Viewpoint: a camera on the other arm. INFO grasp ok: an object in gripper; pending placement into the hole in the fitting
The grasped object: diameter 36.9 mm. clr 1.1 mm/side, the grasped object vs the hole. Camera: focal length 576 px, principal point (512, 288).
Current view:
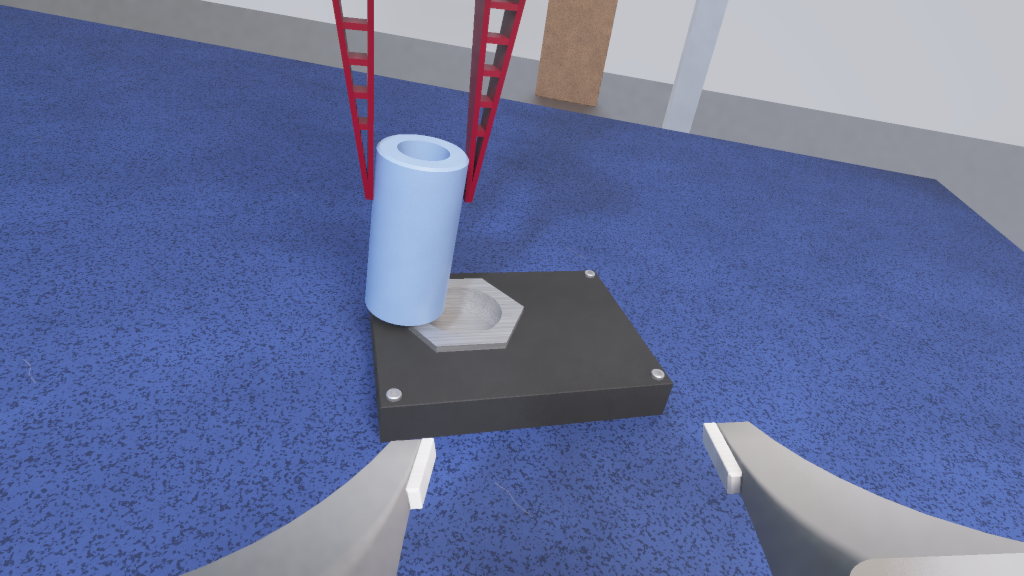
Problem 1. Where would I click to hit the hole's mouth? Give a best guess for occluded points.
(461, 309)

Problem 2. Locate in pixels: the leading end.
(405, 301)

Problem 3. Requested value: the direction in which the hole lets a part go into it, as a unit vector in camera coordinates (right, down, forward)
[-0.13, 0.84, 0.53]

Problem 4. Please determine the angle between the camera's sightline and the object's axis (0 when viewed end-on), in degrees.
55°

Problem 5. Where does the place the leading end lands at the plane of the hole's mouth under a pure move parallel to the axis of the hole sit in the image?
(405, 305)

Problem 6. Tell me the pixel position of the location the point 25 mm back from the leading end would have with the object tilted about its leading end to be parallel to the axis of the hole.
(407, 255)

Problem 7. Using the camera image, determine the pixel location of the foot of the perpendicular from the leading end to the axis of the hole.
(461, 305)

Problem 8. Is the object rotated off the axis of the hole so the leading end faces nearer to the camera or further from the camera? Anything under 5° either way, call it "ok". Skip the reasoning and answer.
ok

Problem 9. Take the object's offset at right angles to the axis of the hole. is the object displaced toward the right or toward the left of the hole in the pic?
toward the left

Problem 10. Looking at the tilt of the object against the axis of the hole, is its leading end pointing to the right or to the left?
left

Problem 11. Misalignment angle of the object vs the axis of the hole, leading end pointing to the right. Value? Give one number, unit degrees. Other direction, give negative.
-4

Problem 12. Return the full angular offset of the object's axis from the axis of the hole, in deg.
4°
